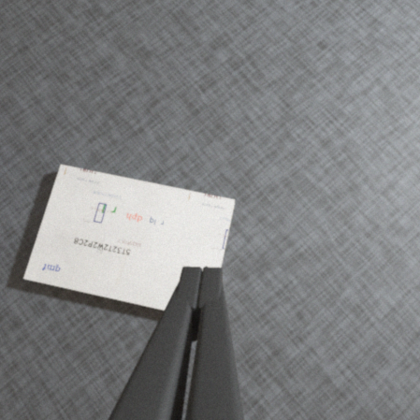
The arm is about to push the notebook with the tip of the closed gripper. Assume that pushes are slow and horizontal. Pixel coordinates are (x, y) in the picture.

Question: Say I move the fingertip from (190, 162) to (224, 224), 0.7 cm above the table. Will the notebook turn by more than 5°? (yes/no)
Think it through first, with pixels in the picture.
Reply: In the picture, it goes mostly down.
The center of mass is at (133, 239).
The push's line passes right of the center of mass.
Pushing down, right of the center of mass, turns it clockwise.
Answer: yes
